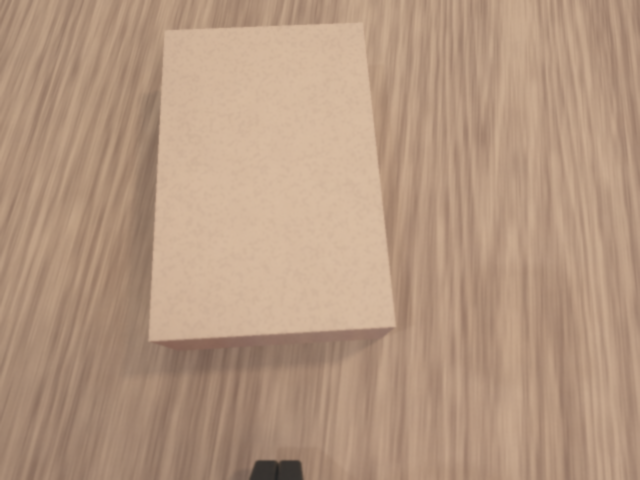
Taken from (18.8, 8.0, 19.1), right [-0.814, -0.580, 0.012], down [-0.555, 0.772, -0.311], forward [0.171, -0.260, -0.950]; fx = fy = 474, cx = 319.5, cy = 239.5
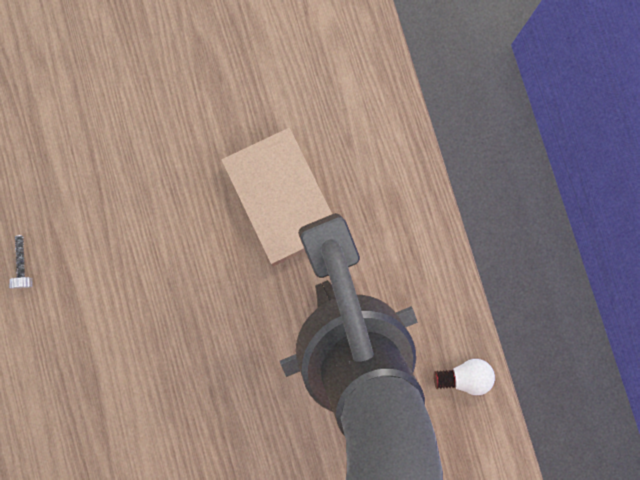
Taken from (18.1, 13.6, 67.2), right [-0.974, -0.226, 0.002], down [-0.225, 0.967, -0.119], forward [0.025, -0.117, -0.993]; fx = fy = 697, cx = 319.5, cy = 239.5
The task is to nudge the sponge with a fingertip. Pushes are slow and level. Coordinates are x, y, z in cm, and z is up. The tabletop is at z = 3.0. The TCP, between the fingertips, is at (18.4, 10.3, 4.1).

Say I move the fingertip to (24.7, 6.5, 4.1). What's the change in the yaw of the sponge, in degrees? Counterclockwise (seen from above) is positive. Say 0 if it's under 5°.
-19

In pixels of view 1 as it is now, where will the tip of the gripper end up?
(195, 248)

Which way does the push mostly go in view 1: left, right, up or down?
up
